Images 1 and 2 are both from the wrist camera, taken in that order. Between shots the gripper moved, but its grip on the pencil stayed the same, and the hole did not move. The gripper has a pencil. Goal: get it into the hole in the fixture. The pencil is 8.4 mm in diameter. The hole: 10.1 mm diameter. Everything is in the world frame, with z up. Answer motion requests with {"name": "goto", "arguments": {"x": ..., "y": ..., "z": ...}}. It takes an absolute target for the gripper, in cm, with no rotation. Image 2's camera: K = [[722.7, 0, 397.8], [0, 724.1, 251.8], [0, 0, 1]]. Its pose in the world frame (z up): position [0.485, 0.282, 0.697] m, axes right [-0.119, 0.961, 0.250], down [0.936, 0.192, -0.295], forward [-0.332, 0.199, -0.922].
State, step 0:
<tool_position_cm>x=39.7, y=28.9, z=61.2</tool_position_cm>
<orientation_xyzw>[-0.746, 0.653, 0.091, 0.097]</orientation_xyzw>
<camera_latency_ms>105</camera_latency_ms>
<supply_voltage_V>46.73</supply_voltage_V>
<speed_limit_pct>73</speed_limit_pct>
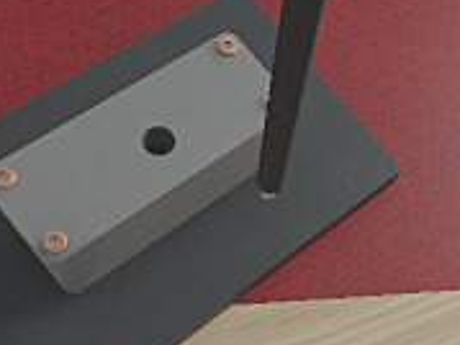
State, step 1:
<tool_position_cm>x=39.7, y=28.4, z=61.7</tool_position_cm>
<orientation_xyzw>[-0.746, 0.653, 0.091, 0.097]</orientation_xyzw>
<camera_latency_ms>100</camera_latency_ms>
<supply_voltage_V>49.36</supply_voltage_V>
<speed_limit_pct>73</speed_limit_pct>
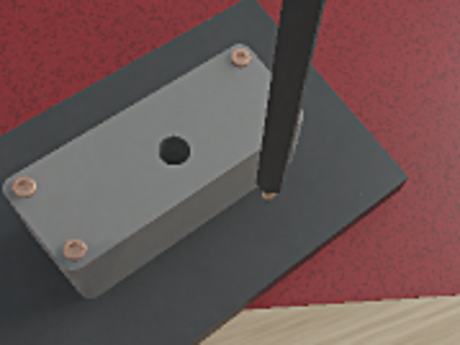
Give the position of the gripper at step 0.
x=39.7, y=28.9, z=61.2
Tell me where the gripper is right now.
x=39.7, y=28.4, z=61.7
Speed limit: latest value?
73%
